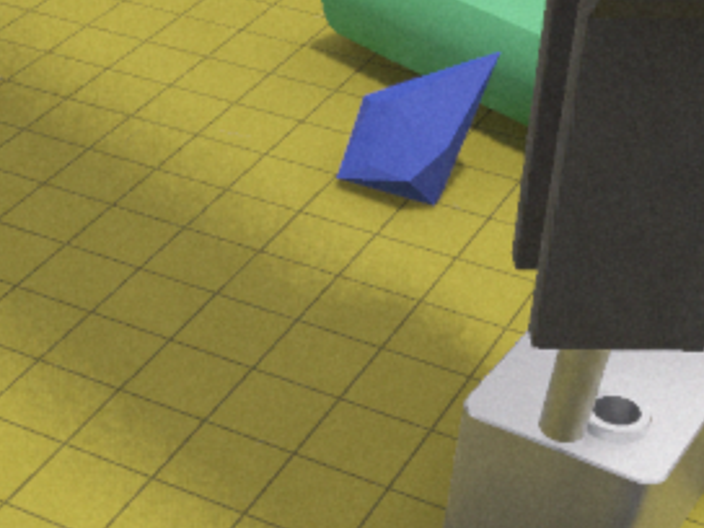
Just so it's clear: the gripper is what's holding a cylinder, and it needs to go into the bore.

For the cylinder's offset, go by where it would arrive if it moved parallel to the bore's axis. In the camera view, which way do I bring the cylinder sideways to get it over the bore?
To the right
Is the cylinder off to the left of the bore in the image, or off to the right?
It's off to the left.
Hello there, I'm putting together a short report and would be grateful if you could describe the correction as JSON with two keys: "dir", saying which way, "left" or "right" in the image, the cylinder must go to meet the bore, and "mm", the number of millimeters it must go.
{"dir": "right", "mm": 7.7}
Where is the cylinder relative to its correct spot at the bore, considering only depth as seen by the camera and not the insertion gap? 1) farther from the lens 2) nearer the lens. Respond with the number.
2
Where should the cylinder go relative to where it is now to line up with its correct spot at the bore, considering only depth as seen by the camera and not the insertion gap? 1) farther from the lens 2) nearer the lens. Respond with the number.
1
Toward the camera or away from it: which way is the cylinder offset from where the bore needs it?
Toward
